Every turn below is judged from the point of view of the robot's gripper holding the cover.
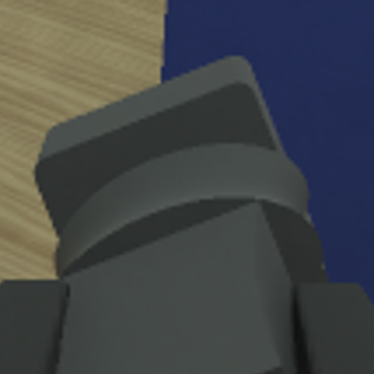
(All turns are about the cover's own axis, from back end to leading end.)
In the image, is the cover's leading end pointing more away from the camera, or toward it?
away
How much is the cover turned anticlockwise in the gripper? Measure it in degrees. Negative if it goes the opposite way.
+23
